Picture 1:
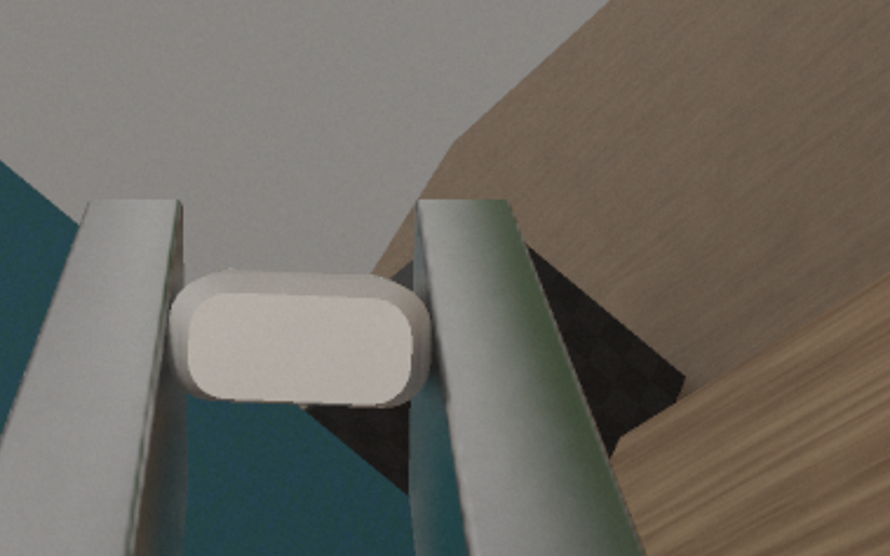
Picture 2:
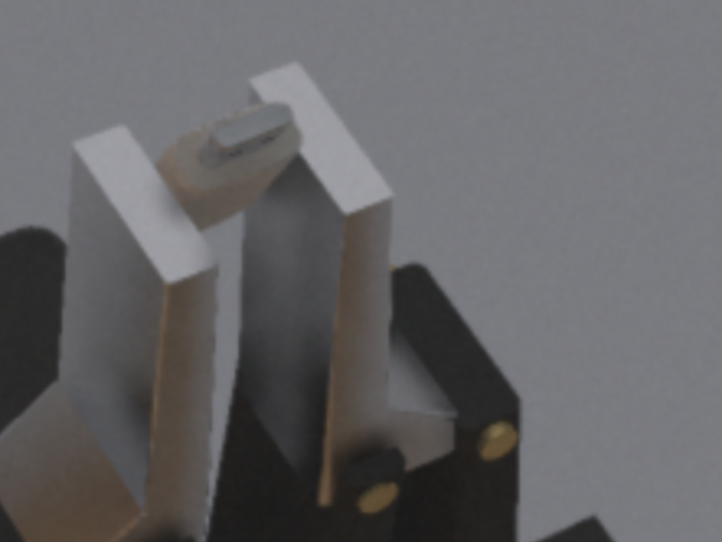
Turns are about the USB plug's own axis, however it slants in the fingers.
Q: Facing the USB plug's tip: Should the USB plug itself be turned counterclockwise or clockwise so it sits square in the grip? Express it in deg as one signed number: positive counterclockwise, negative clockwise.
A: -2

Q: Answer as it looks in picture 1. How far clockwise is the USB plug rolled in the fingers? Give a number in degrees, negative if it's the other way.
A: 2
